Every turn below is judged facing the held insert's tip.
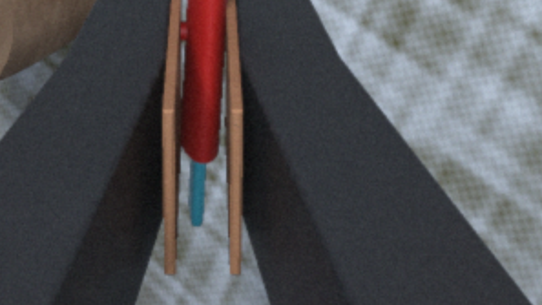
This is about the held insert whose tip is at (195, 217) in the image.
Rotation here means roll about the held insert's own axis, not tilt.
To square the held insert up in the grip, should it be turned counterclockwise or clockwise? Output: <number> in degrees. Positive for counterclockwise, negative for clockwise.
+5.7

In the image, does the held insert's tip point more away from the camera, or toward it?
Away
